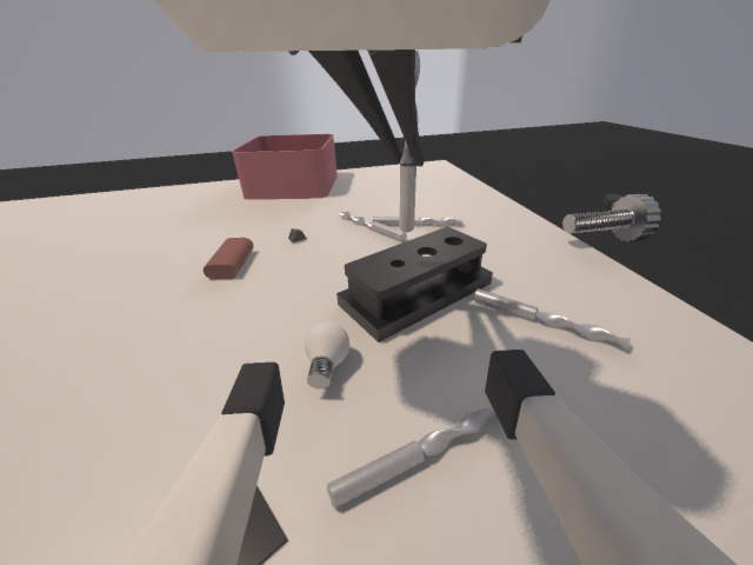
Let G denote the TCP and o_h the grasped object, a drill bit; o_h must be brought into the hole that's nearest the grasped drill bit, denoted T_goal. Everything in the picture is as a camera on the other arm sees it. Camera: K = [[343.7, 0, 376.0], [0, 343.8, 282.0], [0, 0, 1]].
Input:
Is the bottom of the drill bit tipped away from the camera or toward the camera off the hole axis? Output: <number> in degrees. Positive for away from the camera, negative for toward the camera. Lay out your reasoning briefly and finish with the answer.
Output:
If it were straight, the drill bit would be seen about 66° from end-on
It's seen about 60° from end-on
Its top leans 66 - 60 = 6° toward the camera, so its bottom points away from the camera
=> 6
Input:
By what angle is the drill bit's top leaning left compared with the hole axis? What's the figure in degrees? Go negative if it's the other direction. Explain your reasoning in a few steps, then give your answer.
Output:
Bottom at (406, 229)
50 mm back along its center line: (408, 159)
If it were straight, that would be at (408, 157)
The difference has a component of 0.3 px right
At about 1.58 px/mm, that's 0.3 / 1.58 = 0.2 mm
Its top leans asin(0.2 / 50) = 0° that way
=> 0
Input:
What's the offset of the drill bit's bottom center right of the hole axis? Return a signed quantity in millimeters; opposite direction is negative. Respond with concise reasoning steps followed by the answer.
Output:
Bottom at (406, 229), hole at (397, 263)
Gap along the axis ≈ 28.6 mm
Pushed straight in, it lands at (406, 263)
Its miss has a component of 8.6 px right
Scale that way ≈ 1.31 px/mm
Offset = 8.6 / 1.31 = 6.6 mm
=> 6.6
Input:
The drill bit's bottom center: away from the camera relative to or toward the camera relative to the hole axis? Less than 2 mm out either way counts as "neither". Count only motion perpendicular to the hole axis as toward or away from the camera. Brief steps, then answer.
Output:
Bottom at (406, 229), hole at (397, 263)
Gap along the axis ≈ 28.6 mm
Pushed straight in, it lands at (406, 263)
Its miss has a component of 0.3 px toward the camera
Scale that way ≈ 0.65 px/mm
Offset = 0.3 / 0.65 = 0.5 mm
=> neither
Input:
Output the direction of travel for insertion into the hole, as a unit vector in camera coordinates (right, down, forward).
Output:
[0.03, 0.84, 0.54]
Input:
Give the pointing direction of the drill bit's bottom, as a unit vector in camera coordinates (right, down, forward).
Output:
[0.03, 0.78, 0.62]
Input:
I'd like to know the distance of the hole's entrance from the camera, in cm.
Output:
26.5 cm
